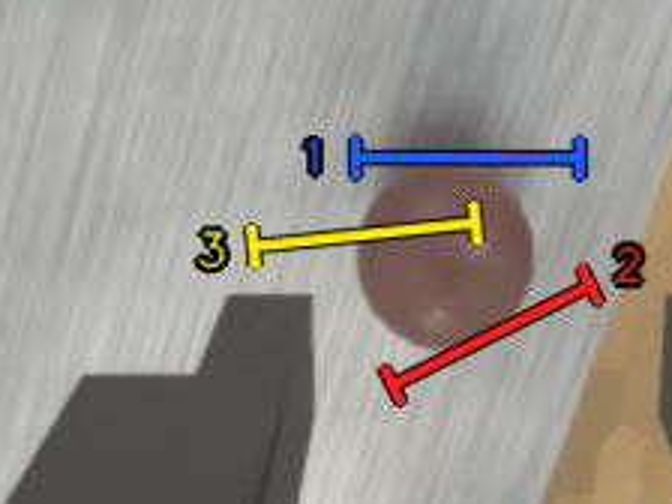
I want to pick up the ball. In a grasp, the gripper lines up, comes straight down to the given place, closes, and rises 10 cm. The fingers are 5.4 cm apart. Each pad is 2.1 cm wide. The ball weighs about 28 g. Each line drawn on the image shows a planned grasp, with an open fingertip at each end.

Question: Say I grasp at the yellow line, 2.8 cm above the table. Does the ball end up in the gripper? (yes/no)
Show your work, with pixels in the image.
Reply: Open fingertips: [253, 246] and [475, 222]
Way in: a finger hits the ball at [490, 286].
Answer: no
